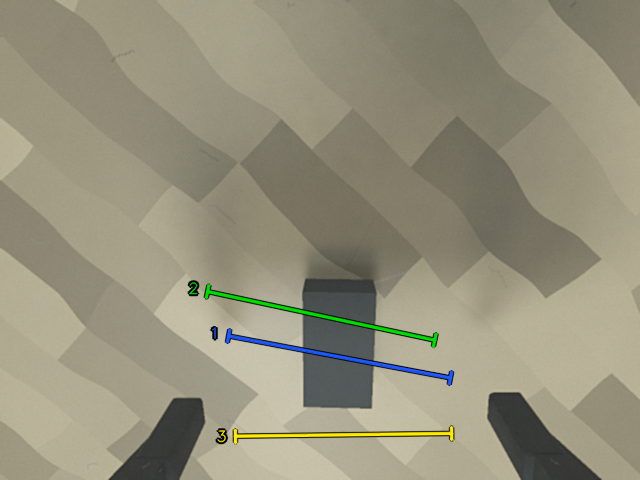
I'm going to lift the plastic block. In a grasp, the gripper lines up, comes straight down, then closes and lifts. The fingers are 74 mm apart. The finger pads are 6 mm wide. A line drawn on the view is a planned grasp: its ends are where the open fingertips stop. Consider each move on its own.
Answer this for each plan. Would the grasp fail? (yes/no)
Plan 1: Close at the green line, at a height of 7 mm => no
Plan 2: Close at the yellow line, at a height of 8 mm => yes
